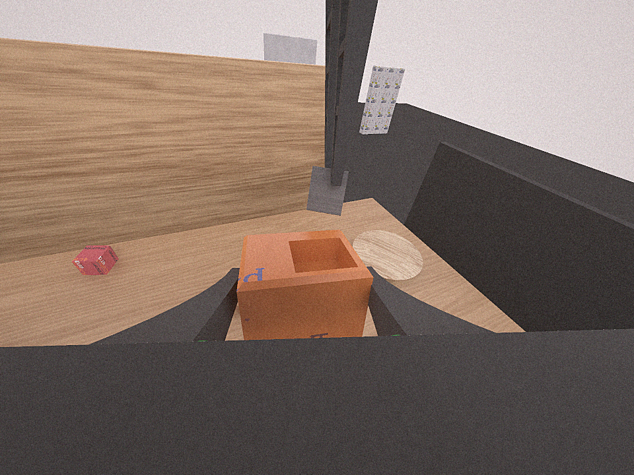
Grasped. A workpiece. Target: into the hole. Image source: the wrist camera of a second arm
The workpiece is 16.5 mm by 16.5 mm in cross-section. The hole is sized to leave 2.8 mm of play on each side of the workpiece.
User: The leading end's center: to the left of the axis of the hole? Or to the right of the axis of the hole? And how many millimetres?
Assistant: Right, 0.8 mm

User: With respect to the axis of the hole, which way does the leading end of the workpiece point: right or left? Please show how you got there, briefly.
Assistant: Leading end at (324, 210)
10 mm back along its center line: (328, 190)
If it were straight, that would be at (325, 191)
The difference has a component of 2.1 px right
At about 2.03 px/mm, that's 2.1 / 2.03 = 1.0 mm
Its tail end leans asin(1.0 / 10) = 6° that way, so its leading end points left
=> Left

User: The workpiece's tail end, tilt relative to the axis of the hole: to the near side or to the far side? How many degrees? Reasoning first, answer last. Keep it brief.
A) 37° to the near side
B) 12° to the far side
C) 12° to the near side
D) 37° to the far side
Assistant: Leading end at (324, 210)
10 mm back along its center line: (328, 190)
If it were straight, that would be at (325, 191)
The difference has a component of 1.2 px to the far side
At about 0.58 px/mm, that's 1.2 / 0.58 = 2.1 mm
Its tail end leans asin(2.1 / 10) = 12° that way, so its leading end points to the near side
=> B

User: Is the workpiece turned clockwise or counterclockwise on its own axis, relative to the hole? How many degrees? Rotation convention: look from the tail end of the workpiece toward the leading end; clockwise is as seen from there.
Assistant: Clockwise, 20°

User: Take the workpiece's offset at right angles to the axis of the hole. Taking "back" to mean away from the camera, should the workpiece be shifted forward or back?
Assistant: forward

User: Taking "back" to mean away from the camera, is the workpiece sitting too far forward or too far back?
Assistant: too far back

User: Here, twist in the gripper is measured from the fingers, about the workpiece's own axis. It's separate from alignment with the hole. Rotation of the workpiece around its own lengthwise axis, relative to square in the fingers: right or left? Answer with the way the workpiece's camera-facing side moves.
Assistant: Left
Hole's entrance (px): (320, 252)
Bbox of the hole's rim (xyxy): [288, 237, 358, 272]
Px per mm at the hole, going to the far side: 1.4
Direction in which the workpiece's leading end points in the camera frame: [-0.15, 0.95, 0.26]
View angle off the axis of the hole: 58°
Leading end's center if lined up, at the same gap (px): (321, 244)
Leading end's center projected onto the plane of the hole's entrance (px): (324, 217)
